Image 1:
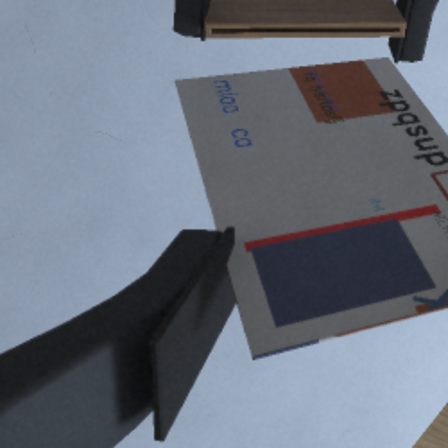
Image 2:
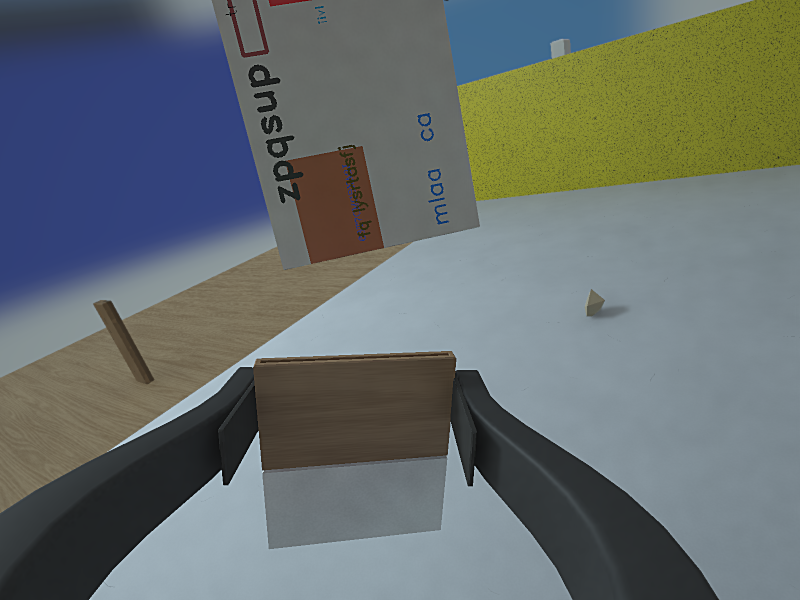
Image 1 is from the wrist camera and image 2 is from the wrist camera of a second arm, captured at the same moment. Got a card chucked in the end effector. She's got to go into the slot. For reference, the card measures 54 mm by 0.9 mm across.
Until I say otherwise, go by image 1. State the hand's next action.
Tilt the card's back end 12 degrees left and 10 degrees closer to the camera, pivoting on its leading end. Move the card 7 mm right and 1 mm farther from the camera. Then push it straight in.
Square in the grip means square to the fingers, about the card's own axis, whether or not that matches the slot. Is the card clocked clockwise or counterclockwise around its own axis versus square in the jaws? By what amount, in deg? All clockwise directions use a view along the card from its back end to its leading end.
clockwise, 4 degrees
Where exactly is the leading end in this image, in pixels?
[287, 69]
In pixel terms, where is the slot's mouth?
[308, 30]
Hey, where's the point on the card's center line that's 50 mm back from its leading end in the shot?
[349, 186]
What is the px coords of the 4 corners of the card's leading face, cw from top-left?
[180, 79], [383, 57], [382, 60], [181, 82]
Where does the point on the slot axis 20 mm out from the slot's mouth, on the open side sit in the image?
[311, 52]
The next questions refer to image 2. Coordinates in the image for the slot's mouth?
[358, 357]
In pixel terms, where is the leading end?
[384, 248]
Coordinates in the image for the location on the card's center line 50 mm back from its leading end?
[341, 46]
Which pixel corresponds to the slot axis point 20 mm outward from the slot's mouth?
[358, 292]
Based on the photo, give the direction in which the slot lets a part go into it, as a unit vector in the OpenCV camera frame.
[-0.04, 0.94, 0.33]
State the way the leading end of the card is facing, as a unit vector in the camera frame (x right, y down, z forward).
[0.20, 0.96, 0.21]
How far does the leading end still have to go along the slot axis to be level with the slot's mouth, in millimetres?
32 mm
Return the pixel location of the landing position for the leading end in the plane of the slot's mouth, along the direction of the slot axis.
[381, 356]
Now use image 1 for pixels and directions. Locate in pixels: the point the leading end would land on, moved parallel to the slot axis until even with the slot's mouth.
[284, 30]
